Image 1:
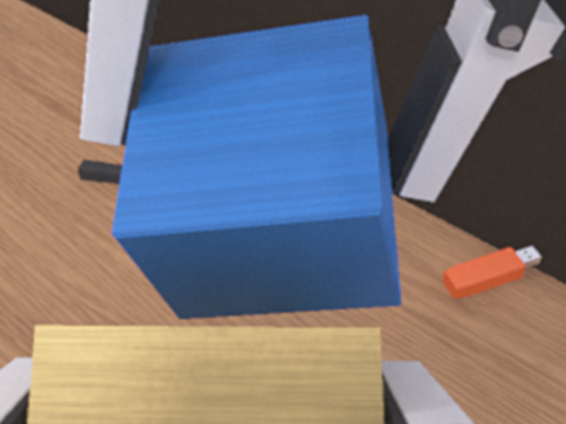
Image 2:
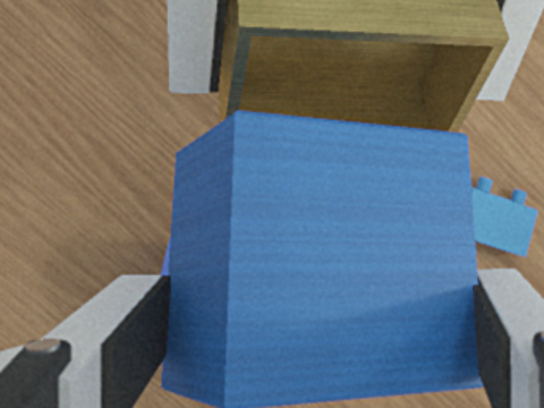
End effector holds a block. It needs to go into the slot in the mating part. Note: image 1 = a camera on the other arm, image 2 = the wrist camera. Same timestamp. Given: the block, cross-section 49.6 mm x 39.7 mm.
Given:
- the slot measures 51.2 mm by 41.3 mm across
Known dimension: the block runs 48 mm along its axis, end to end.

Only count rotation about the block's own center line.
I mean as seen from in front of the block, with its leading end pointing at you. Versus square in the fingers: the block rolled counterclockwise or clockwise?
counterclockwise
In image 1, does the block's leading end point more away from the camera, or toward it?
toward
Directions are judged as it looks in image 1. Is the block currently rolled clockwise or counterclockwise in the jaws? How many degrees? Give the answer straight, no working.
28.0° counterclockwise
